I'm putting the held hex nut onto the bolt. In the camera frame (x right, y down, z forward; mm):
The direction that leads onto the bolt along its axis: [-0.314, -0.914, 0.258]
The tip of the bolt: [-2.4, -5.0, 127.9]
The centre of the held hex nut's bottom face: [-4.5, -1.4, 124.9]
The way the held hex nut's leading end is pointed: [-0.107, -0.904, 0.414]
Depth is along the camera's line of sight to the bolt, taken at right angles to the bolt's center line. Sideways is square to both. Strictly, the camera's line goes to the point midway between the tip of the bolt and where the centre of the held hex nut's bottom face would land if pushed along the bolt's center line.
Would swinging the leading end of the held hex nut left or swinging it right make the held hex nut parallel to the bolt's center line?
left
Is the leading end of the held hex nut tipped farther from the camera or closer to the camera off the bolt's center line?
farther
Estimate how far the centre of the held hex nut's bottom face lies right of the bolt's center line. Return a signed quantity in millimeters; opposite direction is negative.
-3
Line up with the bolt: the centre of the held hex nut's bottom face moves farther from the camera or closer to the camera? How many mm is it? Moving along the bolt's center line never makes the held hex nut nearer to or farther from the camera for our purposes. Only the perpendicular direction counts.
farther, 2 mm
